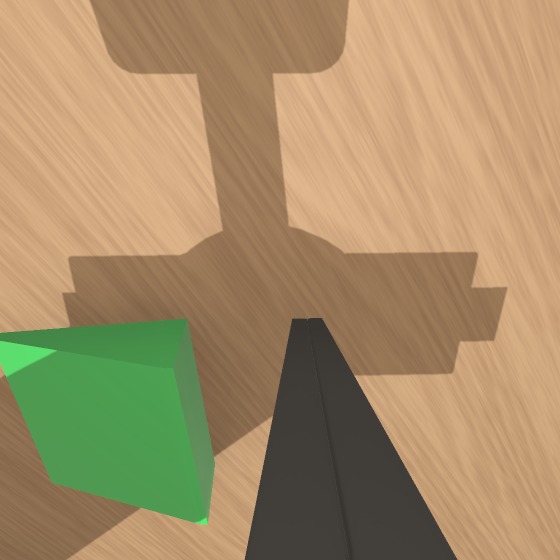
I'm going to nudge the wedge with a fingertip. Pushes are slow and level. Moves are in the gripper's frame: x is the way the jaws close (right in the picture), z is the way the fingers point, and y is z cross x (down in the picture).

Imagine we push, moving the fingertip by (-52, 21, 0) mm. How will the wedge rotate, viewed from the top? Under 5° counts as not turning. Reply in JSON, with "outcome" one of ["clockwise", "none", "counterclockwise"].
{"outcome": "counterclockwise"}

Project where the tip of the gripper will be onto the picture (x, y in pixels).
(125, 396)

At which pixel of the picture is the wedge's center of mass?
(131, 420)
